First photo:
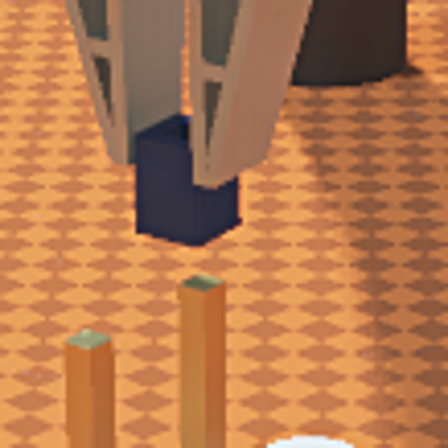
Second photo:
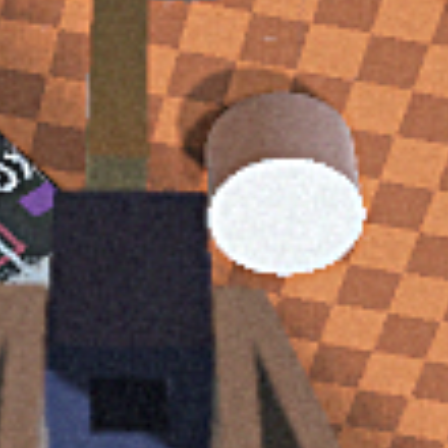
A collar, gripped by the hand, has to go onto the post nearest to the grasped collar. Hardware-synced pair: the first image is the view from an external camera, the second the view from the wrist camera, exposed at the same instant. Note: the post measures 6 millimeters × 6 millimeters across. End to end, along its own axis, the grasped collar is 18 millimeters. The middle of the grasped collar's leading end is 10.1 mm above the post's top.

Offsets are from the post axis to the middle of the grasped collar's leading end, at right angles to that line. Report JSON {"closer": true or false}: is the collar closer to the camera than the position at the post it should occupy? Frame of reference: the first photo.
{"closer": true}
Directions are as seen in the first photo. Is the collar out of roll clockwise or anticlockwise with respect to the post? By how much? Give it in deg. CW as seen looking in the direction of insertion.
anticlockwise, 4°
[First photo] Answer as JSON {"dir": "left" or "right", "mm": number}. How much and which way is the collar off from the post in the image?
{"dir": "left", "mm": 2.2}
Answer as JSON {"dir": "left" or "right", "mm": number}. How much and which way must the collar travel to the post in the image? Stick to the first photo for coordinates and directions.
{"dir": "right", "mm": 2.2}
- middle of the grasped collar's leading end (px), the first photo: (188, 229)
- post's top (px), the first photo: (201, 280)
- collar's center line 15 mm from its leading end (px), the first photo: (187, 148)
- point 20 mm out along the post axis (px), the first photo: (200, 174)
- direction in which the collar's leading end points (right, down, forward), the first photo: [0.03, 0.90, 0.44]
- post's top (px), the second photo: (116, 182)
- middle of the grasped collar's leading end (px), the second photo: (130, 244)
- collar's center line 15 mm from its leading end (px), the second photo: (129, 375)
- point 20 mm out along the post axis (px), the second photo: (113, 343)
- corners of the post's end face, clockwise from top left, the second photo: (91, 160), (145, 163), (140, 204), (87, 201)
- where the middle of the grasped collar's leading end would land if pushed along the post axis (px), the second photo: (130, 168)
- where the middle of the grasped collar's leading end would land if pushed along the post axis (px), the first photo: (189, 282)
